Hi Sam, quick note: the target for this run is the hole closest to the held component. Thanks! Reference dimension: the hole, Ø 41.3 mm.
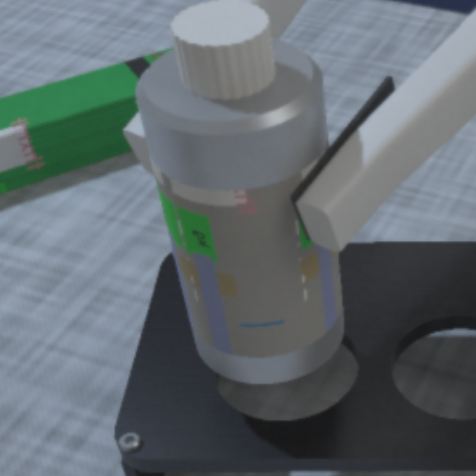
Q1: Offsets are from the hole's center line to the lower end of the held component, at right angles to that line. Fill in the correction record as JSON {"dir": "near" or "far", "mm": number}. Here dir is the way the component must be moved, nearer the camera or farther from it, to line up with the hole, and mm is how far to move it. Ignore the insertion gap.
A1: {"dir": "far", "mm": 3}

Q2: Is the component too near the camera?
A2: Yes

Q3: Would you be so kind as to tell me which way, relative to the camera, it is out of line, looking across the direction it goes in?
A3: Toward the camera

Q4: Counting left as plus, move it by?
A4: -3 mm
